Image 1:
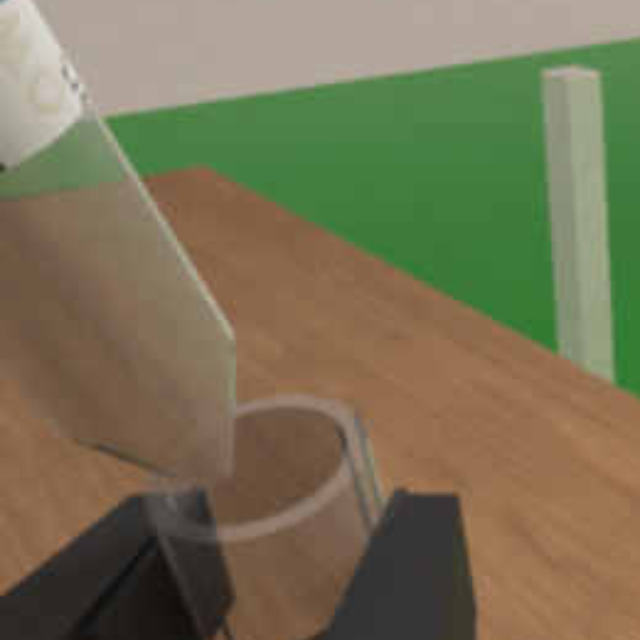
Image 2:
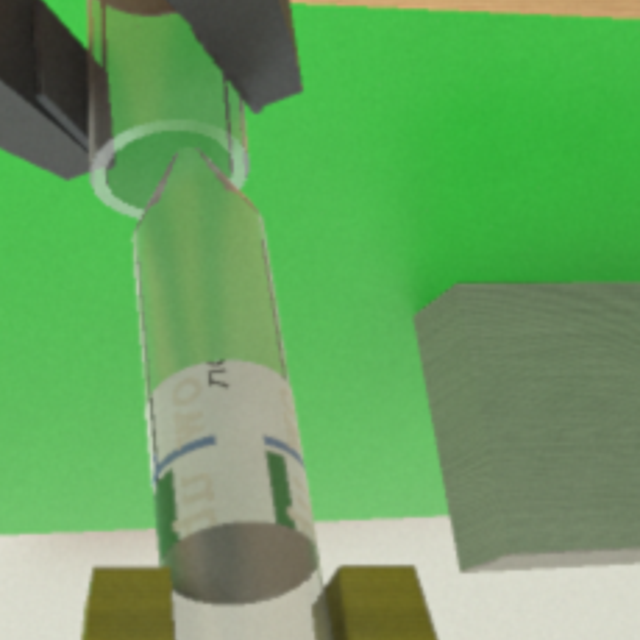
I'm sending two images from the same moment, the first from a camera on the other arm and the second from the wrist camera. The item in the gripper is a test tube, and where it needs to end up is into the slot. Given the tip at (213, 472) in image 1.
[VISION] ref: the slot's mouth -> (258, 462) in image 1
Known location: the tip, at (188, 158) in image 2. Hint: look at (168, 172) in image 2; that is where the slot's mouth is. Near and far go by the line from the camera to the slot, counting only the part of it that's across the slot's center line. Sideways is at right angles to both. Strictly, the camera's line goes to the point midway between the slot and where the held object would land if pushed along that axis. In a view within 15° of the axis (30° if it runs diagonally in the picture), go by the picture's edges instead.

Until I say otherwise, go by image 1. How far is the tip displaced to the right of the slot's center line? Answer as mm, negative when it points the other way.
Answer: -3.5
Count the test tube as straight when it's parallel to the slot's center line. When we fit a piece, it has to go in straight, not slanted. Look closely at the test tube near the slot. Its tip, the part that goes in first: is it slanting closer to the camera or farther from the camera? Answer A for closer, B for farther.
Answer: B
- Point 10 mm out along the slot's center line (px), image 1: (228, 373)
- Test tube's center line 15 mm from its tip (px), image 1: (127, 352)
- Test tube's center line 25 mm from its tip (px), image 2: (208, 324)
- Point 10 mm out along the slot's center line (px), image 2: (172, 245)
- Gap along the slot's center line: 0.5 mm
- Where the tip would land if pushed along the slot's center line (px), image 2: (188, 155)
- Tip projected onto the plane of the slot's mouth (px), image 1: (214, 475)
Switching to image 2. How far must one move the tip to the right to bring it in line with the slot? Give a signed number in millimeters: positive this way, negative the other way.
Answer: -2.2
